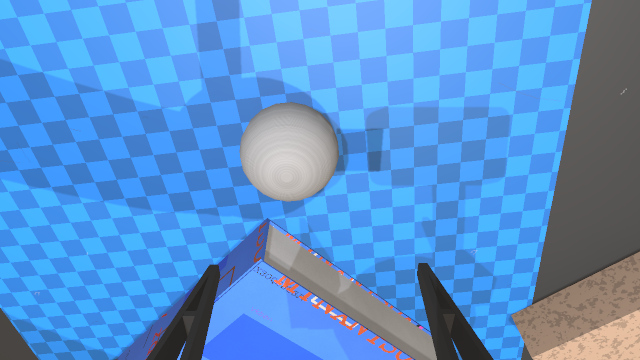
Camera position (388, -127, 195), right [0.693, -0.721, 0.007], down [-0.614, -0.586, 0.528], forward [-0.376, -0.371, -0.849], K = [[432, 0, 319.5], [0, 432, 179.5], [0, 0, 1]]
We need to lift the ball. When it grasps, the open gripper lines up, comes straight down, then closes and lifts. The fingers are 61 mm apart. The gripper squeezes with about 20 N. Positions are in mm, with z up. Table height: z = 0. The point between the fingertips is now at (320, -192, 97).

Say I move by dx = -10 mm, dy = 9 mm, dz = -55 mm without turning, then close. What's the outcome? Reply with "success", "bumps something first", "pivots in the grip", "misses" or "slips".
slips

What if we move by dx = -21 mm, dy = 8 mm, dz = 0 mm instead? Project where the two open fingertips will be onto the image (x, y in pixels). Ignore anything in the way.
(158, 292) and (349, 291)

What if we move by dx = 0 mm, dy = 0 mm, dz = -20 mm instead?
(230, 229) and (406, 227)
